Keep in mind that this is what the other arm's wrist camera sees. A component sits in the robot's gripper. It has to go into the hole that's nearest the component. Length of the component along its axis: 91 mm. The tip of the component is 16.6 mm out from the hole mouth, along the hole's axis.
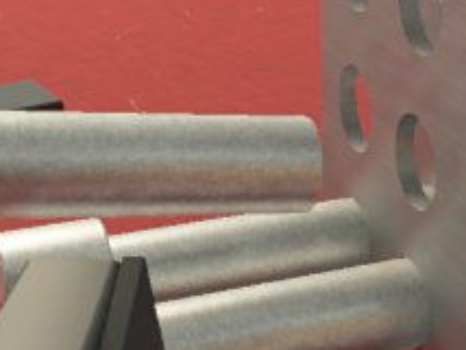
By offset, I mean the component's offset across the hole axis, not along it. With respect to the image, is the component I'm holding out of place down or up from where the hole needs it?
up
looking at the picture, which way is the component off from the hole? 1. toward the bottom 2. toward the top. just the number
2
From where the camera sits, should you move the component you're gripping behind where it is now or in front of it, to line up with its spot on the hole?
In front
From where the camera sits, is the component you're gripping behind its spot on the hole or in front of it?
Behind
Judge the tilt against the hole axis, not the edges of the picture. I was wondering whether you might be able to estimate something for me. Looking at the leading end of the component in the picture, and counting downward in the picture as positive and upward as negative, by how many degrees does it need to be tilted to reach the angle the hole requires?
-8°
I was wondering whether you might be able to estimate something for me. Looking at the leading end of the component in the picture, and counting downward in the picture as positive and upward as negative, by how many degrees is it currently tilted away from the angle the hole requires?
+8°
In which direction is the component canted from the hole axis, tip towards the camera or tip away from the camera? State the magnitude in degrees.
away, 4°
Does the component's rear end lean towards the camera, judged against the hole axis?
yes
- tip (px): [304, 165]
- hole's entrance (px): [414, 161]
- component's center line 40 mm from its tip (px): [40, 165]
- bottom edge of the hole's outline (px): [421, 210]
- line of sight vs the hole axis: 67°
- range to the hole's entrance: 18.4 cm
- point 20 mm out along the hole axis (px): [294, 179]
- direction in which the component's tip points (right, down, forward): [0.90, -0.01, 0.44]
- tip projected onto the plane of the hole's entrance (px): [401, 150]
